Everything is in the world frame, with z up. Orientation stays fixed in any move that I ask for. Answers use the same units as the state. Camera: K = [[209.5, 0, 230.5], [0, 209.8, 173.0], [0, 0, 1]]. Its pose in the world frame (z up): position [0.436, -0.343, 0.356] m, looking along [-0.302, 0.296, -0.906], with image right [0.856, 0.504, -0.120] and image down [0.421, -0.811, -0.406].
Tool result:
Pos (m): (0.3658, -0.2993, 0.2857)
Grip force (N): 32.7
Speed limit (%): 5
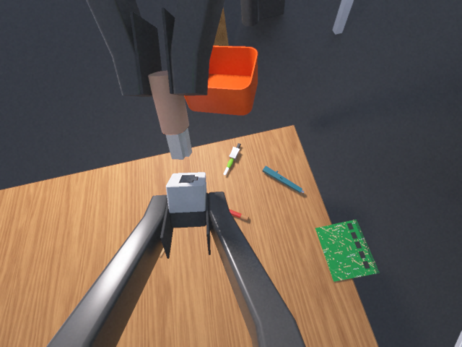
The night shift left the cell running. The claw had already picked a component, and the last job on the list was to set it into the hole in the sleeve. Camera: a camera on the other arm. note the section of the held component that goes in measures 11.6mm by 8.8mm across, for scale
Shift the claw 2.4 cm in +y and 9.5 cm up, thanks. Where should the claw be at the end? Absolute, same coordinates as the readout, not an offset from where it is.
(0.3658, -0.2753, 0.3807)
